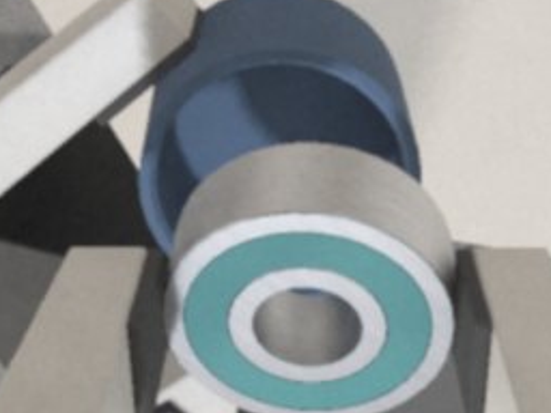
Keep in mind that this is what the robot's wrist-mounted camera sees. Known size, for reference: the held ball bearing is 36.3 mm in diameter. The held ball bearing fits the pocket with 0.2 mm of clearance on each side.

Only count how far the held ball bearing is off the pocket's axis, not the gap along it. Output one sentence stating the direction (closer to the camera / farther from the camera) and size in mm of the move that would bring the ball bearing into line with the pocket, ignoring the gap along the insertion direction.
Move it 0.7 mm farther from the camera.

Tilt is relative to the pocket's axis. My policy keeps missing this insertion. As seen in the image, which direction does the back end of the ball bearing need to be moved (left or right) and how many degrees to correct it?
Right, 6 degrees

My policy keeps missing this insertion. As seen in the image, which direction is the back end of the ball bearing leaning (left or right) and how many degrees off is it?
Left, 6 degrees

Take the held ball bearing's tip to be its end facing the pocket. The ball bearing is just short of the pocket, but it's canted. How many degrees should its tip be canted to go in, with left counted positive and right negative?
+6°

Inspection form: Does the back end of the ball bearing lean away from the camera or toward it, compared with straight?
The back end leans 11° away from the camera.

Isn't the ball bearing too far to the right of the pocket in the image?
Yes

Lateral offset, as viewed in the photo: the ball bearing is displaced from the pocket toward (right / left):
Right

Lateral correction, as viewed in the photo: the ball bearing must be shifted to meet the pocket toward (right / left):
Left
